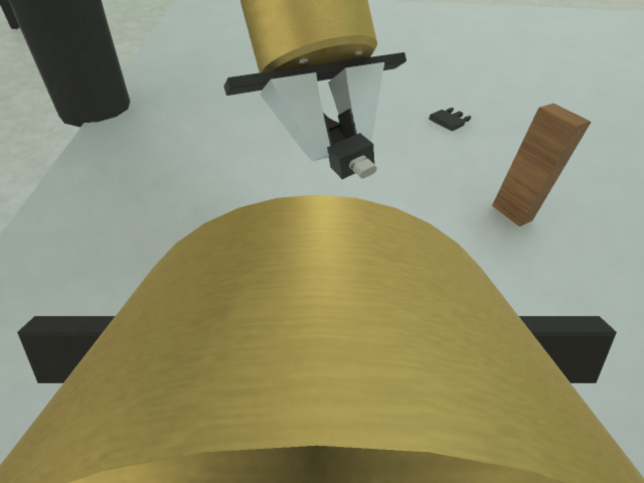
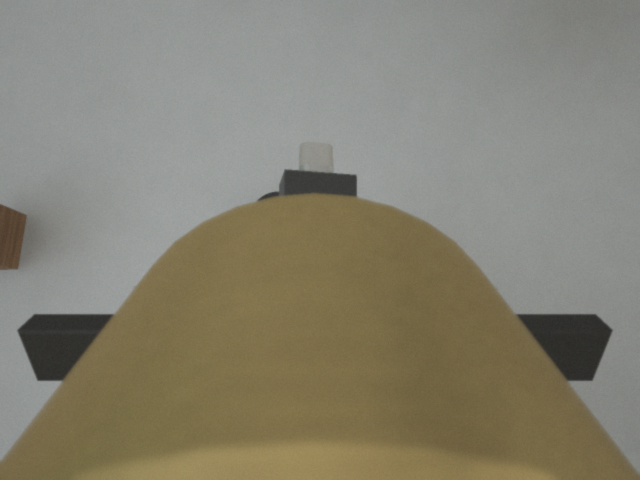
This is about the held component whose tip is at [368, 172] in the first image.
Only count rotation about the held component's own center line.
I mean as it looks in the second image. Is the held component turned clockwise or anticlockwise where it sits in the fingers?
Clockwise

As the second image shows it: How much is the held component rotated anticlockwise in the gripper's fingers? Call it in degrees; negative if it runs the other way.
-12

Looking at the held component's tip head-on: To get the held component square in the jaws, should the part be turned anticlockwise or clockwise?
Clockwise

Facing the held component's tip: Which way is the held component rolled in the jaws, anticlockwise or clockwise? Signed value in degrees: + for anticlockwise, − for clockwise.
12
